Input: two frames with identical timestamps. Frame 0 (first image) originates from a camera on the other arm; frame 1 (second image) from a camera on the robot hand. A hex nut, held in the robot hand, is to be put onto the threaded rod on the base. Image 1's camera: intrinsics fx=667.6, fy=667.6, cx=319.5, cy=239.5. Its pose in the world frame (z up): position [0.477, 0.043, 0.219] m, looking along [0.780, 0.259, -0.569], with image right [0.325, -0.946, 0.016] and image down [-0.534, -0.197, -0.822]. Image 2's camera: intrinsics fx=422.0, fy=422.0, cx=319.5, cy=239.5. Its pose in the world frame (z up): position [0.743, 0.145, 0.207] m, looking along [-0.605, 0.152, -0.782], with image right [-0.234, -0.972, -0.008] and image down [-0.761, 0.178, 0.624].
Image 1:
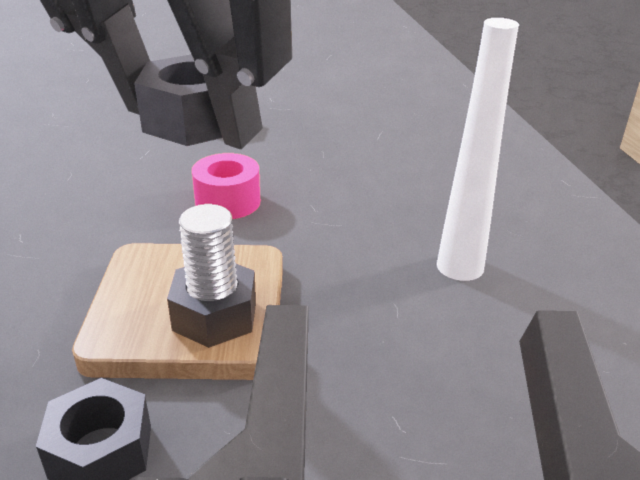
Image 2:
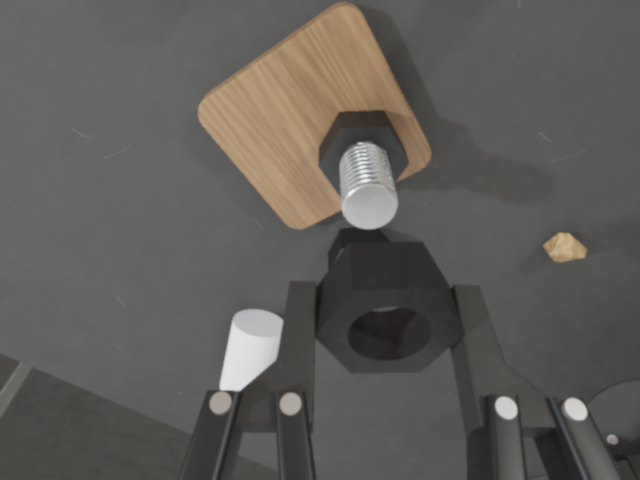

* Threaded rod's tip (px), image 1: (205,217)
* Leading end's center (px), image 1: (196,121)
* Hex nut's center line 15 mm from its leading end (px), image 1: (191,78)
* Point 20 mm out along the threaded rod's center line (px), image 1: (200,169)
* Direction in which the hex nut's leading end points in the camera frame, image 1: [-0.01, 0.82, 0.57]
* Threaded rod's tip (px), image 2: (370,208)
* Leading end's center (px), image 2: (382,286)
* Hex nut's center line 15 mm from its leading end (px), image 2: (388,329)
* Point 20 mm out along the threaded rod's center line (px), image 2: (375,244)
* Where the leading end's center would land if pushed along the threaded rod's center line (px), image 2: (370,208)
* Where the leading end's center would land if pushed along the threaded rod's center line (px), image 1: (205,217)
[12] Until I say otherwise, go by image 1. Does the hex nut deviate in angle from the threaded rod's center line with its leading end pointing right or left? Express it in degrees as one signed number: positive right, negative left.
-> 0
